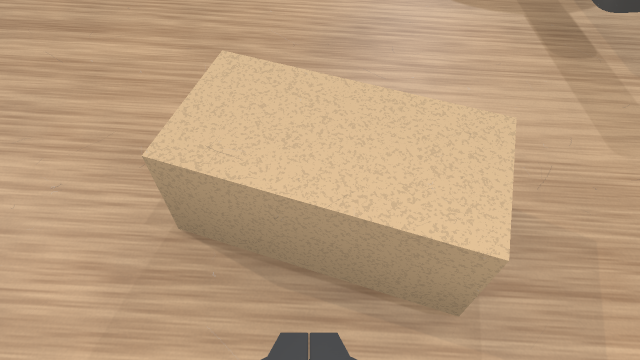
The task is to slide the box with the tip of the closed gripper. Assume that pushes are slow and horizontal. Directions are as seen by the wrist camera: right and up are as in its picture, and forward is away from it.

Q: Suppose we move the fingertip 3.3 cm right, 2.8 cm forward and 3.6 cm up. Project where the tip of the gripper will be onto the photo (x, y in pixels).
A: (426, 194)

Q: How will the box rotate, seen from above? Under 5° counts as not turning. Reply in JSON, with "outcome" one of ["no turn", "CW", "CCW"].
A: {"outcome": "CCW"}
